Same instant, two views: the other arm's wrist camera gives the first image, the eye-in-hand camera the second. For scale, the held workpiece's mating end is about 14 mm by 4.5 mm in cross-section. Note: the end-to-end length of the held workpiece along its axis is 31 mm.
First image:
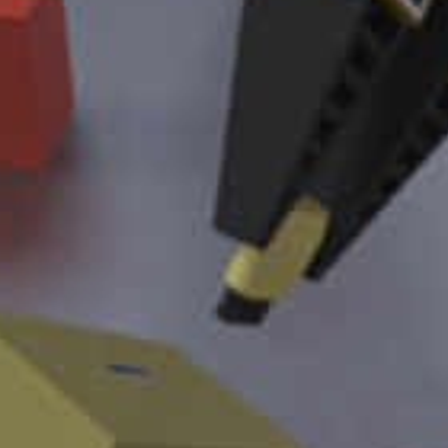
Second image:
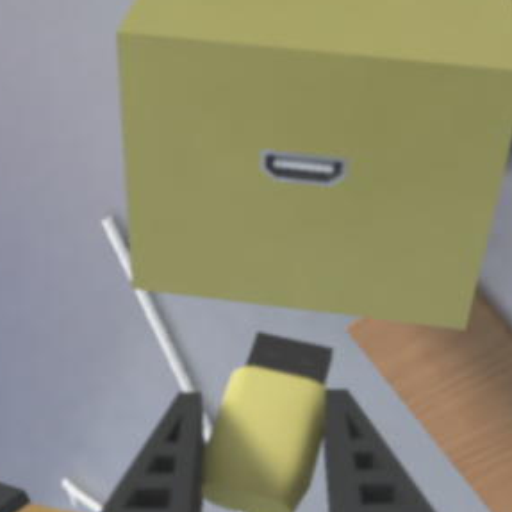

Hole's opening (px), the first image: x=131, y=372
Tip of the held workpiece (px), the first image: x=239, y=320
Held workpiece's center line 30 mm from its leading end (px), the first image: x=299, y=209
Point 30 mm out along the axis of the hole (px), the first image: x=184, y=262
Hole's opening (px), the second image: x=303, y=168
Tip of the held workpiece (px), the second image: x=295, y=346
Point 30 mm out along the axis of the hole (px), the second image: x=285, y=272
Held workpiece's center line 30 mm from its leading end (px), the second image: x=248, y=495
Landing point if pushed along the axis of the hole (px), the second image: x=308, y=254
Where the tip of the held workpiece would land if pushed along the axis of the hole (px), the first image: x=191, y=416
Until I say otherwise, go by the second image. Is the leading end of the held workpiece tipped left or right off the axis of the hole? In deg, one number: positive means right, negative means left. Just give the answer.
+8
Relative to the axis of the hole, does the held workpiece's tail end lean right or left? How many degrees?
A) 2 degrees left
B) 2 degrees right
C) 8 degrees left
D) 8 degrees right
C
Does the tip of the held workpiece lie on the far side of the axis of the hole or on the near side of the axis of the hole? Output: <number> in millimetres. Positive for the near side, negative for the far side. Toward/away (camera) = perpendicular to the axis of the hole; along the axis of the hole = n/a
-20.8
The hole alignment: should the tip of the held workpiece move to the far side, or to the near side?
Near side
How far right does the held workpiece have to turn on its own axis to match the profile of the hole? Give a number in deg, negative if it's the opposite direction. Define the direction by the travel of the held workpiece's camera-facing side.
+1
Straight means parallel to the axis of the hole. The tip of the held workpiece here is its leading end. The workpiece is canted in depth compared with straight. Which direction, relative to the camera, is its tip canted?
Toward the camera
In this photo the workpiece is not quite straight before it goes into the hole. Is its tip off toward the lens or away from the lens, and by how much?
Toward the lens, 9°
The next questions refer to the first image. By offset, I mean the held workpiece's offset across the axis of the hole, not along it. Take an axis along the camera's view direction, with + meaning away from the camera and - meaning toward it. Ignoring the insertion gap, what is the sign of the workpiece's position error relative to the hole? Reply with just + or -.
-
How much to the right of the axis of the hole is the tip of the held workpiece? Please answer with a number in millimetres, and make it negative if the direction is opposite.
+17.5
